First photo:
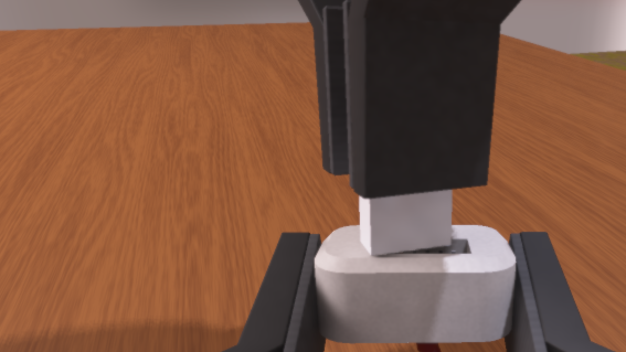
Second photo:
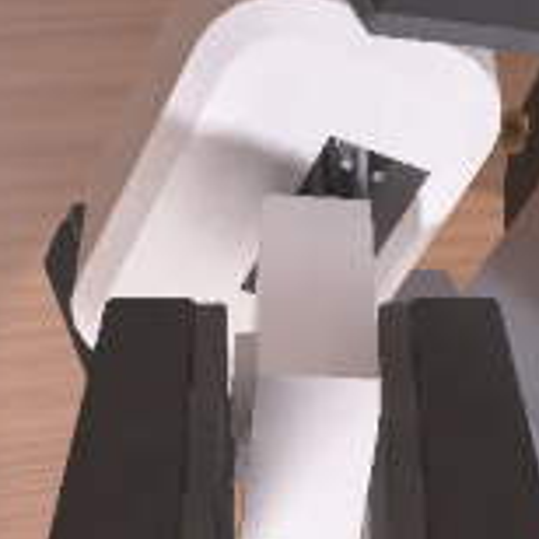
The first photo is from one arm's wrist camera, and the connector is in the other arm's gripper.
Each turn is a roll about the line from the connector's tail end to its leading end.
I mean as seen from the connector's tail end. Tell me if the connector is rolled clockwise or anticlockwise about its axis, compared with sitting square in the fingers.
Clockwise
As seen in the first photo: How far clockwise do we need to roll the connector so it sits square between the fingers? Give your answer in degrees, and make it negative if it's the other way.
-5
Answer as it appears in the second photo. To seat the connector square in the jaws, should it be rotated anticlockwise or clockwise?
Anticlockwise
